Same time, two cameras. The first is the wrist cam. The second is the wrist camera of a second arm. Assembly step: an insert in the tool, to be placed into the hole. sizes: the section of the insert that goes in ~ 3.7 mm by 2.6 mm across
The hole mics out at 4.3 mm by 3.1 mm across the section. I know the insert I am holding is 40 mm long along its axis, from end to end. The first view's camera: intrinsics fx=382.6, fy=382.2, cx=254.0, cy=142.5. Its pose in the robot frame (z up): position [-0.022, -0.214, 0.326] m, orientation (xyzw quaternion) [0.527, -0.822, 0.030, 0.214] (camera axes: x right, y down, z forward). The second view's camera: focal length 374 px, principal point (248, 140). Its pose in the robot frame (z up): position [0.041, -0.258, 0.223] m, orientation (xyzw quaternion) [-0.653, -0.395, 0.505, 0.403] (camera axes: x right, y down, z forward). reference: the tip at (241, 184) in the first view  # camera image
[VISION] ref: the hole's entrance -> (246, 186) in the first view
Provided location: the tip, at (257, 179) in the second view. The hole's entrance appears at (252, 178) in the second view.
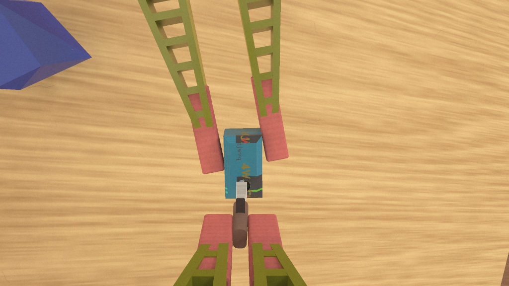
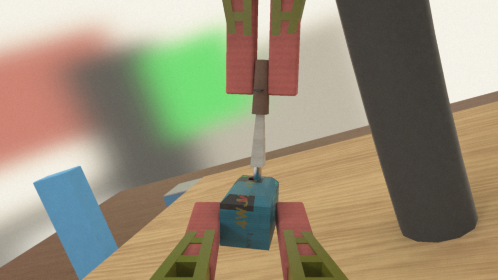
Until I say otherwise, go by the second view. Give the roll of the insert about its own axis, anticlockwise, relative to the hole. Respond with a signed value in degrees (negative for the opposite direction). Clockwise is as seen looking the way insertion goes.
-1.4

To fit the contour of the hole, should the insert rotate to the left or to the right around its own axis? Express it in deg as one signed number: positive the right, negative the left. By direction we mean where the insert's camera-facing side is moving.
1.4
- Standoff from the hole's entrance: 0.2 mm
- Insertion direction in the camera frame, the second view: [-0.02, 0.98, 0.18]

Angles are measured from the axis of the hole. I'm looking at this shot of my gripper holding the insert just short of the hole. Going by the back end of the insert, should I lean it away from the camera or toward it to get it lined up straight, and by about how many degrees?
Toward the camera, 2.7°

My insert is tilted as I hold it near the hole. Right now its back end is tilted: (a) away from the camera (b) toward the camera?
a

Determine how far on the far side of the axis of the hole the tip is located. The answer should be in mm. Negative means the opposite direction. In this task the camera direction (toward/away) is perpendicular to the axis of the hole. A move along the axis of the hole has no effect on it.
-1.2

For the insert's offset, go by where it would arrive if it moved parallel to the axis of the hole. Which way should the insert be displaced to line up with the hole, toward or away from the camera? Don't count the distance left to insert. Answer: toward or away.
away

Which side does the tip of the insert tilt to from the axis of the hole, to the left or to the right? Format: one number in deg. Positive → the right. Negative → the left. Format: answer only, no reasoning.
-1.3
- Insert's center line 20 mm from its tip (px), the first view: (240, 207)
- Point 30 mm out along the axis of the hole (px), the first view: (247, 219)
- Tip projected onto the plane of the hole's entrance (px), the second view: (257, 179)
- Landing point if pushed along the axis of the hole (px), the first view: (241, 184)
